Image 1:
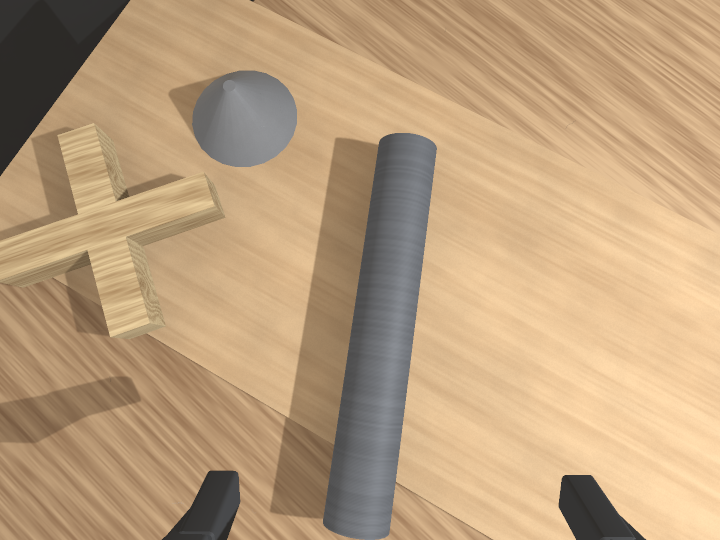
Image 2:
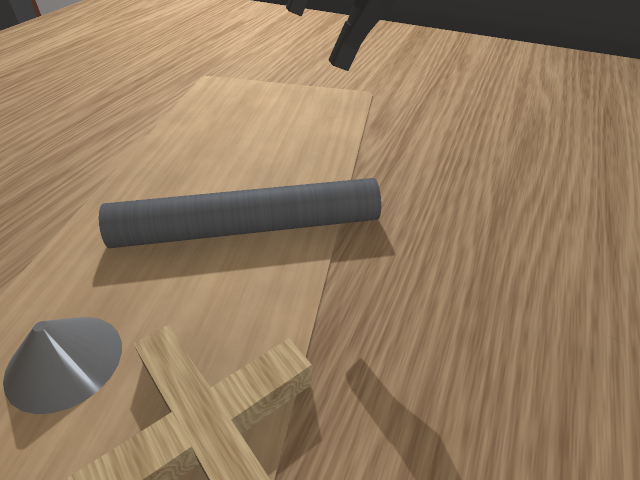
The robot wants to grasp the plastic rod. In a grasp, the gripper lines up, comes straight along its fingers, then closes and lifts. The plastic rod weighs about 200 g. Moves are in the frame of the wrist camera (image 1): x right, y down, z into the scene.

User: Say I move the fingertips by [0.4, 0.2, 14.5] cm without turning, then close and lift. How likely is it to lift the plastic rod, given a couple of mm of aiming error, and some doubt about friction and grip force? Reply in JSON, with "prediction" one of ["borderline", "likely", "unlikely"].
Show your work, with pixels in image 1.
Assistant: Open fingertips: [309, 377] and [463, 379]
Their height above the table: 1.0 cm
Way in: clear.
The fingers overlap it by 3.1 cm from their tips.
Width at the pads: 3.6 cm
Once gripped, the pads press on it about 5° from head-on.
Weight: about 200 g
Center of mass: [383, 322]
The pads can hold that.
Answer: {"prediction": "likely"}

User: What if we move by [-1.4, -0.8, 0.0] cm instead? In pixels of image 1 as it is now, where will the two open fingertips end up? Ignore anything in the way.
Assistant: [188, 457] and [507, 461]

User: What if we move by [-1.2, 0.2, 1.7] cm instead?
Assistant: [216, 470] and [499, 474]
